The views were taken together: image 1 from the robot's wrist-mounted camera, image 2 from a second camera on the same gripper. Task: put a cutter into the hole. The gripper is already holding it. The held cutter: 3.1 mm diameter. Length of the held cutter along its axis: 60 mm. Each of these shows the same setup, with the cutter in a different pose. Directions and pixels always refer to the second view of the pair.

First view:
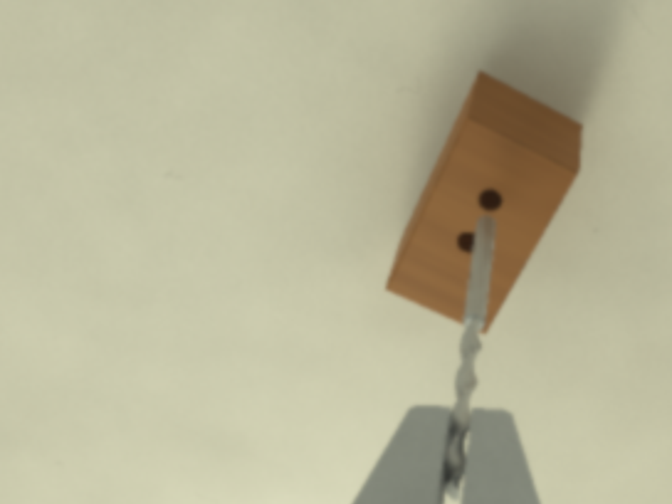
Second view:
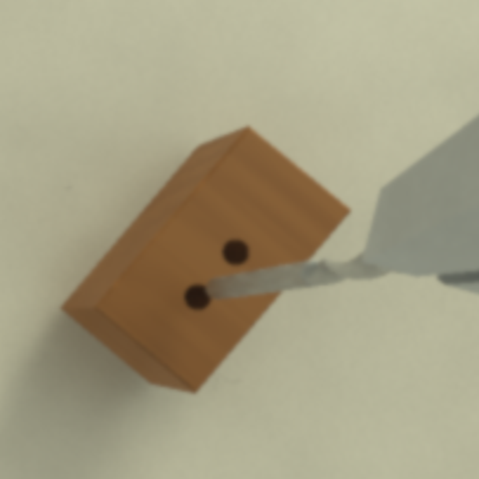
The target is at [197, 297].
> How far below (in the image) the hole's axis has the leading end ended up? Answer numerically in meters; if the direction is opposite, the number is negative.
-0.0011
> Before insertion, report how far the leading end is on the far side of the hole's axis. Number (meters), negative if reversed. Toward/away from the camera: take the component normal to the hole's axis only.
0.0004
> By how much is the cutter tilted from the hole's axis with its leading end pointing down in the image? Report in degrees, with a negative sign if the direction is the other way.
3
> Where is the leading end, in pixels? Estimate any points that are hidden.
[216, 288]

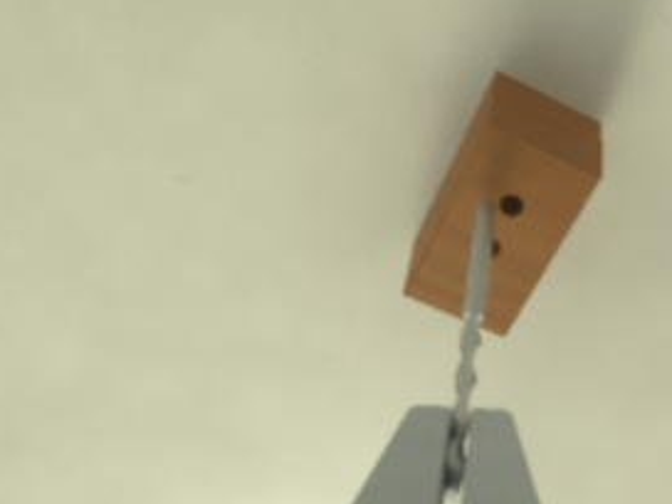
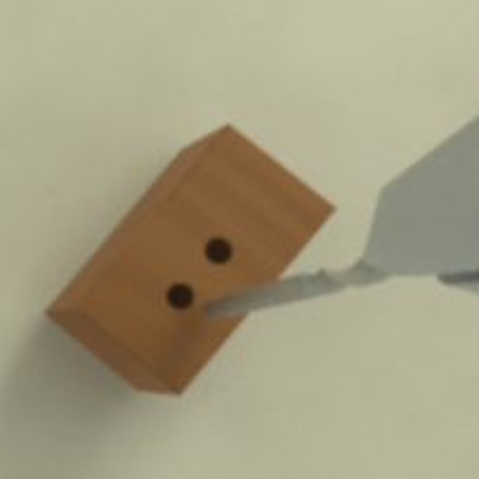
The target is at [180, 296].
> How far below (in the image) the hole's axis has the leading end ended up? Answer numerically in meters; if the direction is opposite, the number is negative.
0.0024
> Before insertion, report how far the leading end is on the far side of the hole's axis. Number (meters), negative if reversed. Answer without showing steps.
0.0031
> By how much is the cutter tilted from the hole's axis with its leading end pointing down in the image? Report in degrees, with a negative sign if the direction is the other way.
3
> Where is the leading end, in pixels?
[211, 309]
